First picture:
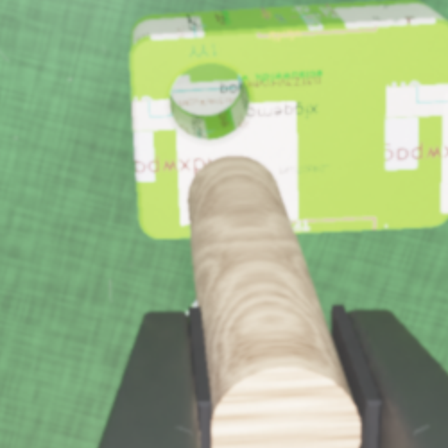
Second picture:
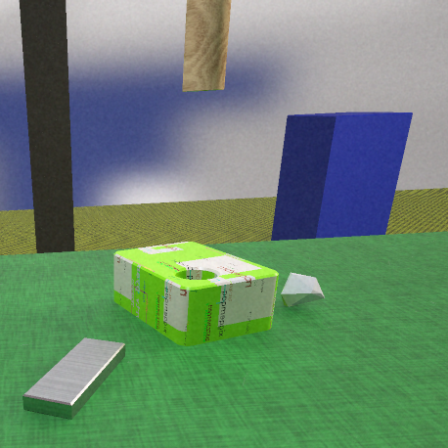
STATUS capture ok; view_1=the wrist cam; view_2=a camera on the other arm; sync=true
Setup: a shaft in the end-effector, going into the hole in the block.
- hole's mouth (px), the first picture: [209, 103]
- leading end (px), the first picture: [233, 198]
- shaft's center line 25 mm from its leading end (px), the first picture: [245, 252]
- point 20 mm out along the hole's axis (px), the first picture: [214, 125]
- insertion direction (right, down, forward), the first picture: [0.07, -0.30, 0.95]
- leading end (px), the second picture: [203, 90]
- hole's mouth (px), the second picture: [196, 273]
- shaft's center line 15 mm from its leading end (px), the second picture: [205, 47]
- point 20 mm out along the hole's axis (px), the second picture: [199, 230]
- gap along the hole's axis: 77.2 mm
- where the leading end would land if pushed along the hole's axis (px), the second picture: [191, 273]
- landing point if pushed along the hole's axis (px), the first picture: [210, 92]
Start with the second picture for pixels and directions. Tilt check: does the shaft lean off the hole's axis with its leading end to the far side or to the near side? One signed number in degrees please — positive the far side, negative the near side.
0
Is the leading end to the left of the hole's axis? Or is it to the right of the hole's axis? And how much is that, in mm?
2.4 mm left
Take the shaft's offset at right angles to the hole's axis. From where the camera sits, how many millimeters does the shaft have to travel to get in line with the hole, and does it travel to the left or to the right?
2.4 mm, to the right
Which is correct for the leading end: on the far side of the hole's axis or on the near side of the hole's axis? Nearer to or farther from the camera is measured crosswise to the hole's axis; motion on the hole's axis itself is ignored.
near side
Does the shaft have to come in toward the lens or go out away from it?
out
